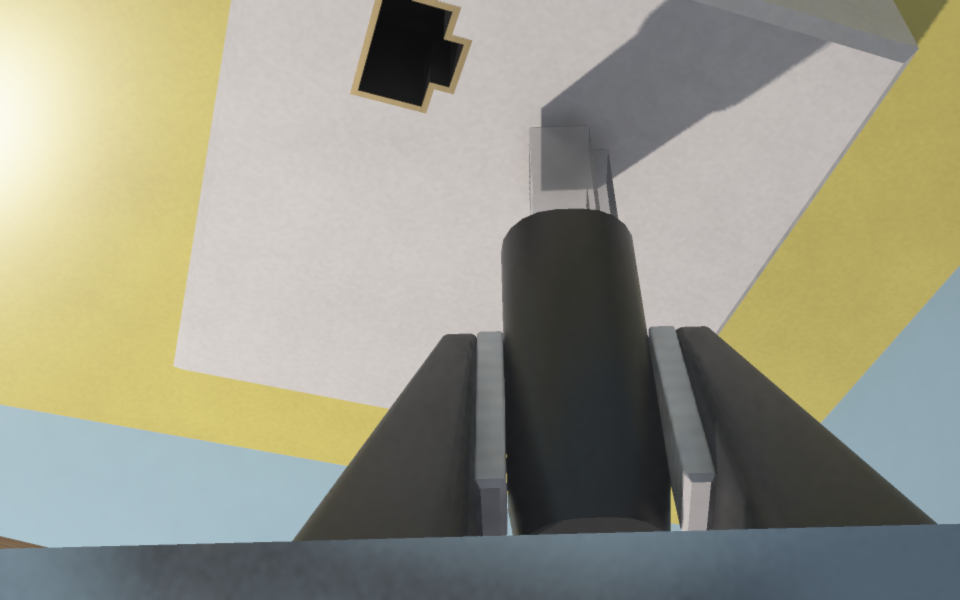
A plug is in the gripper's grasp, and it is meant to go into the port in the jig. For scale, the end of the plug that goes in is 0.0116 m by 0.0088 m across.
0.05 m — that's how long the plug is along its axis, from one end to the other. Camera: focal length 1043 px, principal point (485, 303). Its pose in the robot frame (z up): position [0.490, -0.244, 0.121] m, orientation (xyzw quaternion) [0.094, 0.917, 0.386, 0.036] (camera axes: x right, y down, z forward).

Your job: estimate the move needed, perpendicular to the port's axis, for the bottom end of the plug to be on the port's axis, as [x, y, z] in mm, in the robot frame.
[13.7, -17.2, 0.0]
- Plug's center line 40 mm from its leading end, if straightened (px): (583, 454)
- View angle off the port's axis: 32°
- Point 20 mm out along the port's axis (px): (392, 171)
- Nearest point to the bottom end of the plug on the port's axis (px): (403, 59)
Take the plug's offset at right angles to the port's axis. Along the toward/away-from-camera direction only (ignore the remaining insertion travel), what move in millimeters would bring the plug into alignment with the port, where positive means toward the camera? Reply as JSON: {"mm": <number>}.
{"mm": 14}
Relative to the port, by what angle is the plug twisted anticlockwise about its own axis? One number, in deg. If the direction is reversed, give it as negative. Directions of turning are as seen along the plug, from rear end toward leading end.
20
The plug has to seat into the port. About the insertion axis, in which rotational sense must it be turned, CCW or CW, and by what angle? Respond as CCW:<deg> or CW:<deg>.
CW:20
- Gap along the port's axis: 1 mm
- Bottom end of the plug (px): (558, 166)
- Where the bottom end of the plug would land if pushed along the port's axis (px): (557, 159)
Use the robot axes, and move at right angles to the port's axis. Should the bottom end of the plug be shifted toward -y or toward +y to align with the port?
-y
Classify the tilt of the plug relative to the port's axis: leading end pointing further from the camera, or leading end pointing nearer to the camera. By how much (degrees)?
0°
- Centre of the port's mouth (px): (403, 52)
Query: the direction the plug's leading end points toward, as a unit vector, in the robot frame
[0.00, 0.00, -1.00]
